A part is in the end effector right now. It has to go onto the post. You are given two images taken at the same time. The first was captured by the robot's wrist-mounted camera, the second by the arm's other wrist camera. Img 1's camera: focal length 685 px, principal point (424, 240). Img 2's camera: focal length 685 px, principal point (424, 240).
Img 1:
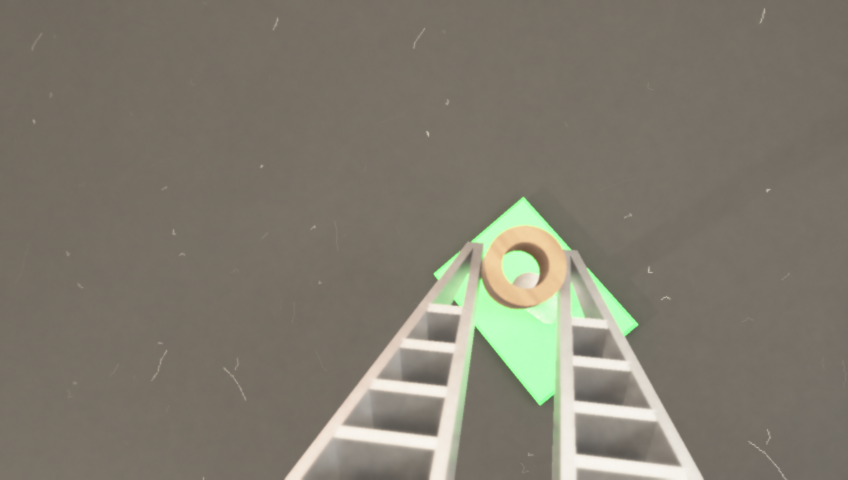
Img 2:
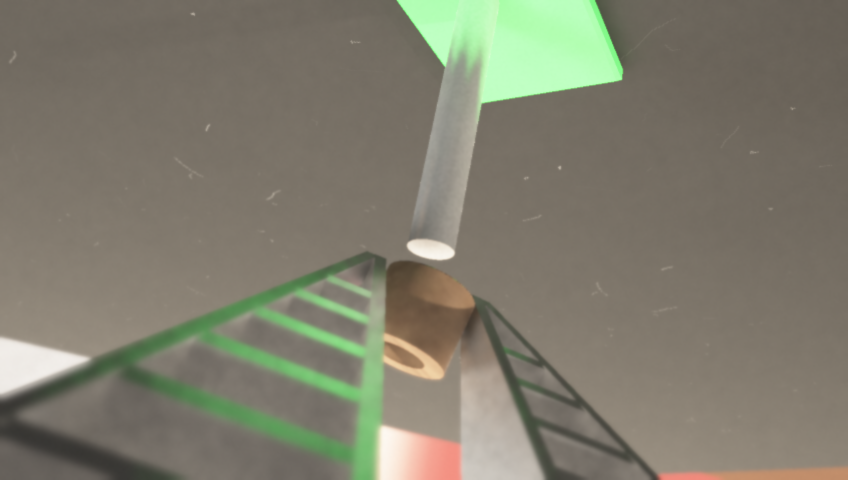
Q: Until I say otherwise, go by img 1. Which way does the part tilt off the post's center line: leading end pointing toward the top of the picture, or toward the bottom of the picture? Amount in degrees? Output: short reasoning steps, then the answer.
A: Leading end at (517, 272)
10 mm back along its center line: (523, 267)
If it were straight, that would be at (511, 266)
The difference has a component of 1.3 px toward the bottom of the picture
At about 4.78 px/mm, that's 1.3 / 4.78 = 0.3 mm
Its rear end leans asin(0.3 / 10) = 2° that way, so its leading end points toward the top of the picture
Answer: up, 2 degrees
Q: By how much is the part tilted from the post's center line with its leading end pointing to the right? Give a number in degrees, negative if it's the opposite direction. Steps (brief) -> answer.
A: Leading end at (517, 272)
10 mm back along its center line: (523, 267)
If it were straight, that would be at (511, 266)
The difference has a component of 11.9 px to the right
At about 4.83 px/mm, that's 11.9 / 4.83 = 2.5 mm
Its rear end leans asin(2.5 / 10) = 14° that way, so its leading end points to the left
Answer: -14
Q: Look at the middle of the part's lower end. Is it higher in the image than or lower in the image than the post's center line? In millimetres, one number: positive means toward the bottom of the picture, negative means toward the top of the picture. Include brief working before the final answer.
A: Leading end at (517, 272), post at (528, 289)
Gap along the axis ≈ 5.3 mm
Pushed straight on, it lands at (520, 275)
Its miss has a component of 14.5 px toward the top of the picture
Scale that way ≈ 4.36 px/mm
Offset = 14.5 / 4.36 = 3.3 mm
Answer: -3.3
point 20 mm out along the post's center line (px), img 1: (517, 278)
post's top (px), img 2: (430, 249)
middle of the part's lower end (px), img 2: (431, 286)
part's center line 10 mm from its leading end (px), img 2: (407, 336)
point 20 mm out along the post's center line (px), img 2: (408, 362)
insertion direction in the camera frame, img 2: [0.18, -0.90, 0.39]
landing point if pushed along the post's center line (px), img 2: (436, 258)
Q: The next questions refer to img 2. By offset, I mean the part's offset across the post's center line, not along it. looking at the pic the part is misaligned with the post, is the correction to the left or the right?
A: to the left
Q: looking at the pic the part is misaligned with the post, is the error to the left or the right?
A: to the right
